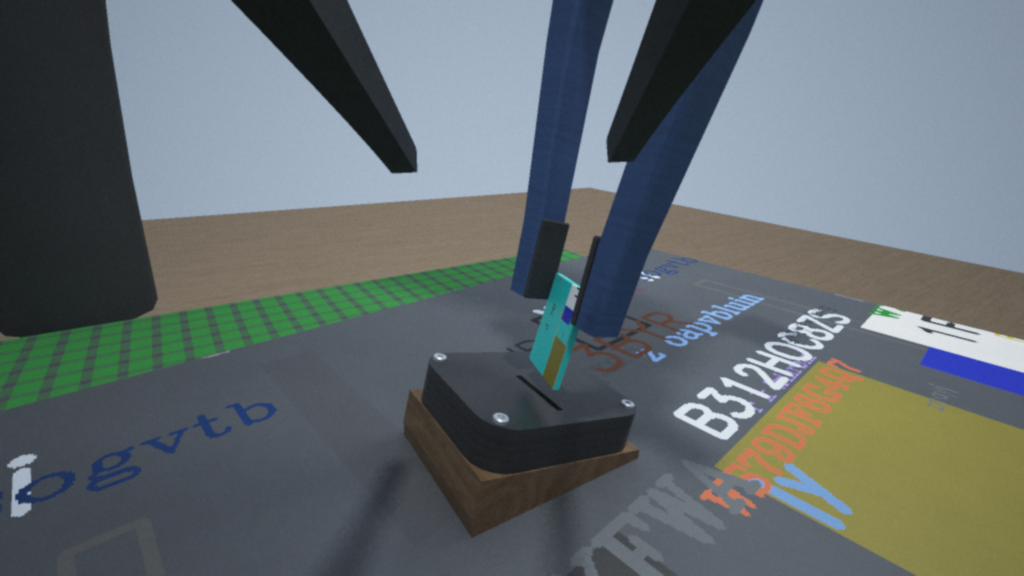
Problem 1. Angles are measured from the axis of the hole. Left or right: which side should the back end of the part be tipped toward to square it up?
Left
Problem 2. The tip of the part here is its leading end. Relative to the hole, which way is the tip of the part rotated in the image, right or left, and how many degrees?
Left, 3 degrees
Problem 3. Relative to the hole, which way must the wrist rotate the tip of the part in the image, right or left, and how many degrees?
Right, 3 degrees
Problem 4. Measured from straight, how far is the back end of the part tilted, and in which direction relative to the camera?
2°, away from the camera
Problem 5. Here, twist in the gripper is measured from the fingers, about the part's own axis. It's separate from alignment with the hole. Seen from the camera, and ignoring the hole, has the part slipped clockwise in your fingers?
Yes
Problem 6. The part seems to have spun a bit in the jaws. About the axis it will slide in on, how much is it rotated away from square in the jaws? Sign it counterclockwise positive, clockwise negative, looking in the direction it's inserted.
-18°
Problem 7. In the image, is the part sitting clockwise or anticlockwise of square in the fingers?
clockwise
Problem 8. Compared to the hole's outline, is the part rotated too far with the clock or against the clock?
with
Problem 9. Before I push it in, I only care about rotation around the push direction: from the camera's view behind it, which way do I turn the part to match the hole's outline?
Counterclockwise
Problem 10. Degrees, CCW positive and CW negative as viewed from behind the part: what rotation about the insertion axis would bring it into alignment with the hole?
18°
